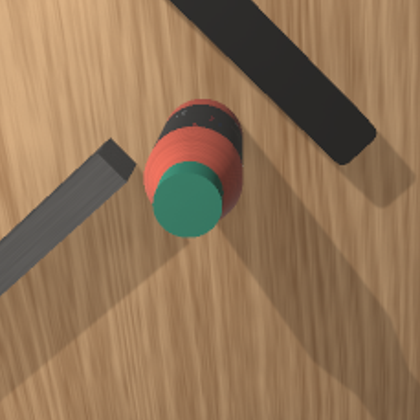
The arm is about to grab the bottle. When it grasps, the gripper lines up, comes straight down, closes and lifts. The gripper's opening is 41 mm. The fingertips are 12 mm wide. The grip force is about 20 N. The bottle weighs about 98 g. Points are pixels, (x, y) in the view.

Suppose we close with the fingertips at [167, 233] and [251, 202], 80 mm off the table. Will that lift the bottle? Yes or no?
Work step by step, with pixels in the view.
Way in: clear.
The fingers overlap it by 26 mm from their tips.
They meet a corner or a slope.
That's too steep for friction to hold.
Answer: No
